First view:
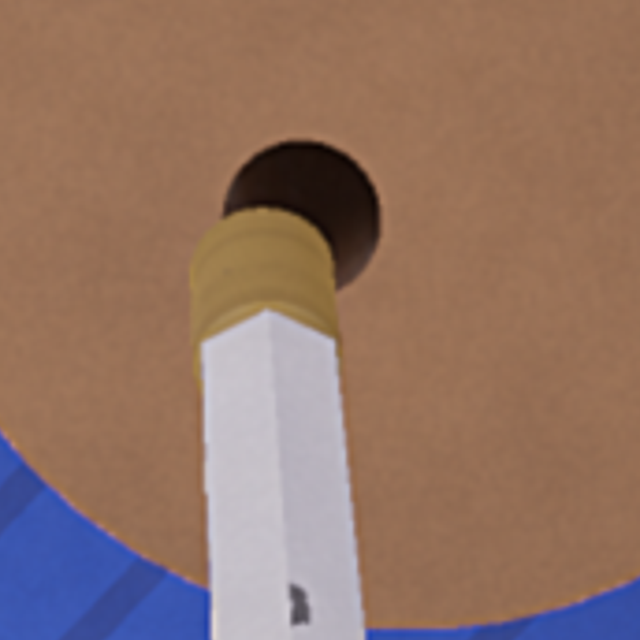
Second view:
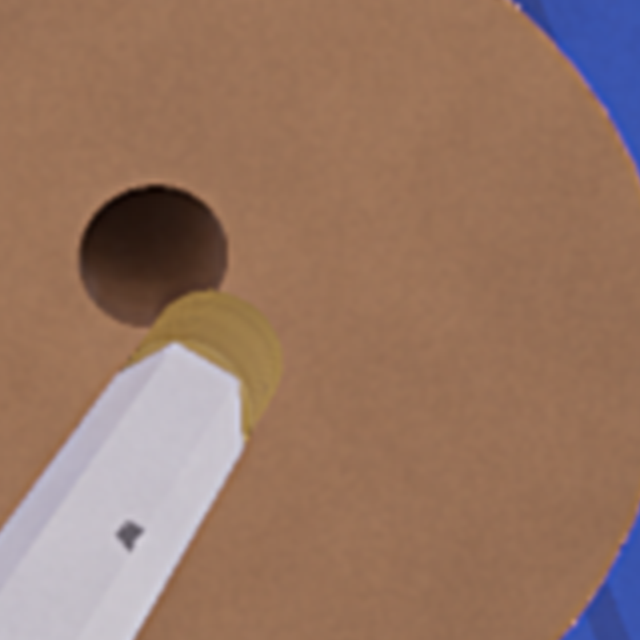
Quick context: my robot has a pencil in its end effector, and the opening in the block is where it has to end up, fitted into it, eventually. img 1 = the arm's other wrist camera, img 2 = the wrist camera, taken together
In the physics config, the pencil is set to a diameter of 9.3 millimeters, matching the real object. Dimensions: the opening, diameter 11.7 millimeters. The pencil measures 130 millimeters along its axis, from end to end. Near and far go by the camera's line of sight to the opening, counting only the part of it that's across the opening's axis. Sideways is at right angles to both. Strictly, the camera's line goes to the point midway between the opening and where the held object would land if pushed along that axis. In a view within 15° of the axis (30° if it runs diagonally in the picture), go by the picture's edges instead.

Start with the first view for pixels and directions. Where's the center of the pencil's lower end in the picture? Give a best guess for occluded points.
(261, 263)

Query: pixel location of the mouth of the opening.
(302, 220)

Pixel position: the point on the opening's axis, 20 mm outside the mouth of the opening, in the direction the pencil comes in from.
(280, 272)

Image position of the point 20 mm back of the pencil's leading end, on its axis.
(273, 438)

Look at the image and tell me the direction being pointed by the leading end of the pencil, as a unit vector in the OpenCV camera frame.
[-0.05, -0.64, 0.76]

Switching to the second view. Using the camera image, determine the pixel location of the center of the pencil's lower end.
(219, 351)

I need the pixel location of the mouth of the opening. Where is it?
(153, 257)

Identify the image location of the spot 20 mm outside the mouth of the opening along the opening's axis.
(197, 353)

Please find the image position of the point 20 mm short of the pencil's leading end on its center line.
(155, 447)

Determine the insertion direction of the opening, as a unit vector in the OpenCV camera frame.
[-0.03, -0.18, 0.98]

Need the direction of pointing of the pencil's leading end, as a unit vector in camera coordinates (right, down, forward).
[0.34, -0.12, 0.93]

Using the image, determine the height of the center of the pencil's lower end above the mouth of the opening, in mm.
21.4 mm

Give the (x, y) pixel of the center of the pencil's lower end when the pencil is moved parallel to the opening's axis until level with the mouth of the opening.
(169, 248)

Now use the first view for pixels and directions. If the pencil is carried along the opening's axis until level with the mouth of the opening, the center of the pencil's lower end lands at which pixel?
(286, 207)

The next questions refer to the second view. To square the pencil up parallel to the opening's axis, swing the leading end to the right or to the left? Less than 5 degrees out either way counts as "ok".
left

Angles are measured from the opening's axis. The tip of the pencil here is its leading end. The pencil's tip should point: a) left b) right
a

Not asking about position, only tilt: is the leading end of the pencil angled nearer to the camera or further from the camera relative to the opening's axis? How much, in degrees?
further, 11.9 degrees

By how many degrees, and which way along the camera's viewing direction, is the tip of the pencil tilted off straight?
11.9° away from the camera

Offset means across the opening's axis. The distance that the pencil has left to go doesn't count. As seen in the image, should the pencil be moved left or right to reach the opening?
Left

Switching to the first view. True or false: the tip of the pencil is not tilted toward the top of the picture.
False

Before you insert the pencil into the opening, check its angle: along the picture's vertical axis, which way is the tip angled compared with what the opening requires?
Up
